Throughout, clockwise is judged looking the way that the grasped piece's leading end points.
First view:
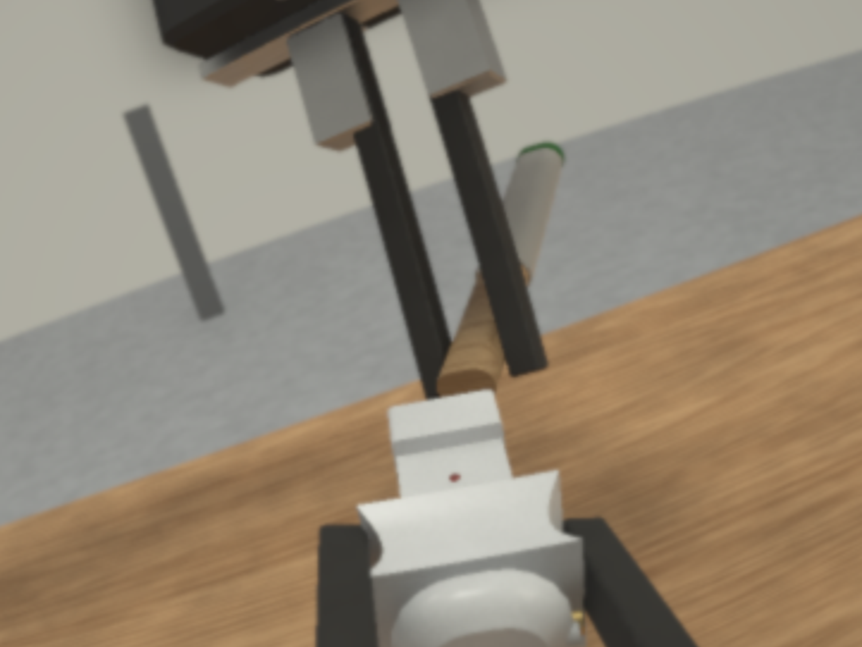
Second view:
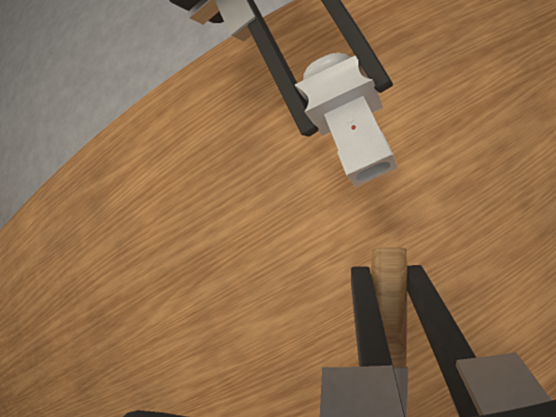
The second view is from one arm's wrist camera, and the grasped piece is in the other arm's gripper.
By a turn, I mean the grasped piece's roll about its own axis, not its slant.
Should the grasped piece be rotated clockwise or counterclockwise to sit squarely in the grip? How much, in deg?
Clockwise, 11°

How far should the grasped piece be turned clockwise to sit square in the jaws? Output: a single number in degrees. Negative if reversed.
11
